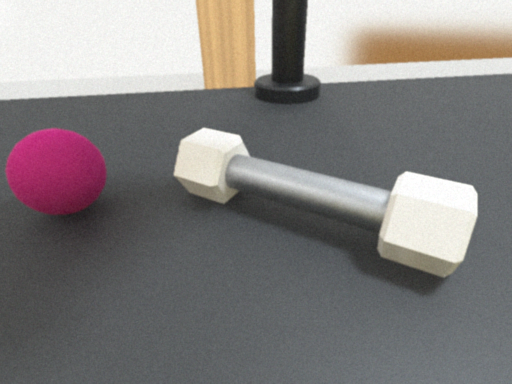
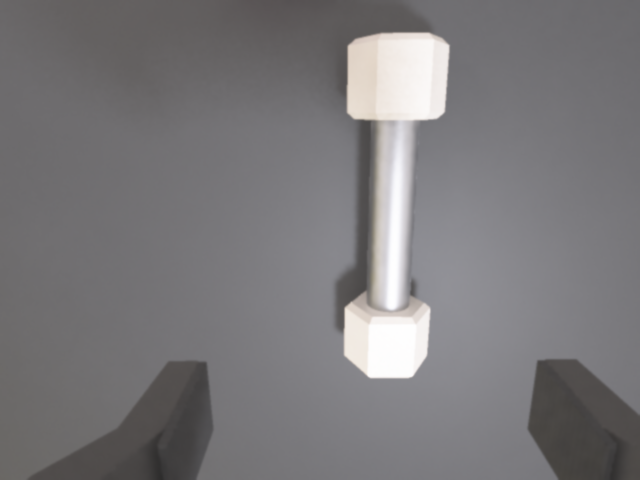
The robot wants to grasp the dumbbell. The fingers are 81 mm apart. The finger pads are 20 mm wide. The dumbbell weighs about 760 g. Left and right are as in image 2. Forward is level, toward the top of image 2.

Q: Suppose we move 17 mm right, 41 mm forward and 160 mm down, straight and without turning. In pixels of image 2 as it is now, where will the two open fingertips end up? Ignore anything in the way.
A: [305, 158] and [448, 156]

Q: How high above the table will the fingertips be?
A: -5 mm

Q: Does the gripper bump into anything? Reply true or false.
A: true

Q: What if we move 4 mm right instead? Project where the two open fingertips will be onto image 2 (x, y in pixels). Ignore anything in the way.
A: [227, 396] and [548, 394]

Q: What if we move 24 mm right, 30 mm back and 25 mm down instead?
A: [308, 428] and [558, 428]

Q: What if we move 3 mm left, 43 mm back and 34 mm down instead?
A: [234, 439] and [463, 439]

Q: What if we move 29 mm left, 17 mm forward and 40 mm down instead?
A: [151, 275] and [396, 273]

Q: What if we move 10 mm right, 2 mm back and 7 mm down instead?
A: [256, 384] and [558, 383]

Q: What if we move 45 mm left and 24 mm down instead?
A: [86, 345] and [349, 343]

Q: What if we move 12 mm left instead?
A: [164, 395] and [483, 394]
